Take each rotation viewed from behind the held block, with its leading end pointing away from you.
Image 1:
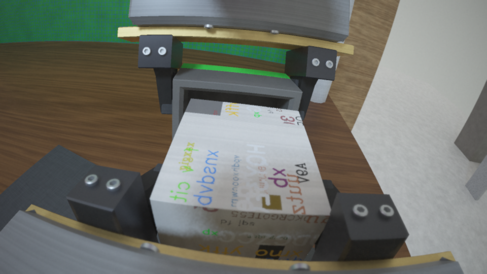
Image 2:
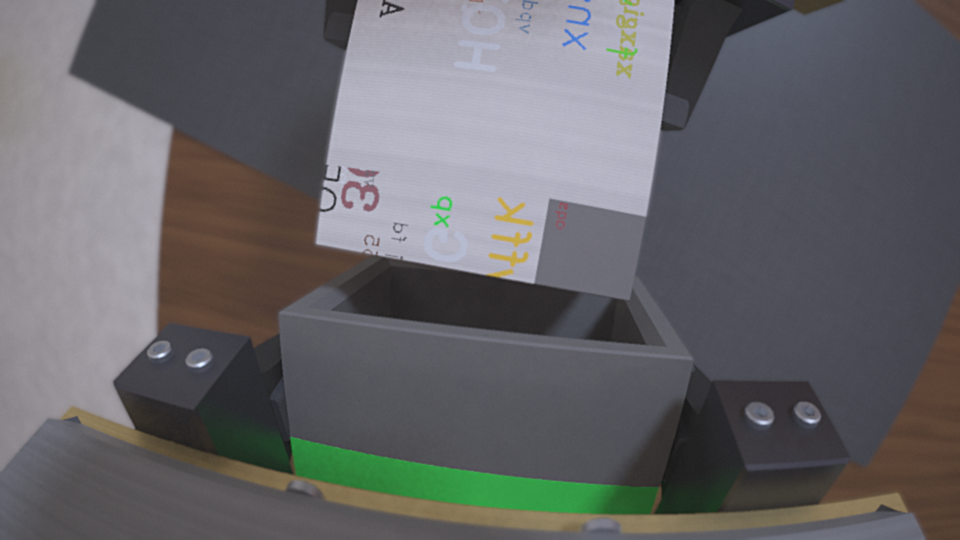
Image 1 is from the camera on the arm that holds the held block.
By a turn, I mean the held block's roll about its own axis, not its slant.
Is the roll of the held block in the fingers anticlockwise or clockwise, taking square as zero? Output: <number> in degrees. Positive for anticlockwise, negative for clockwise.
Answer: -5.2
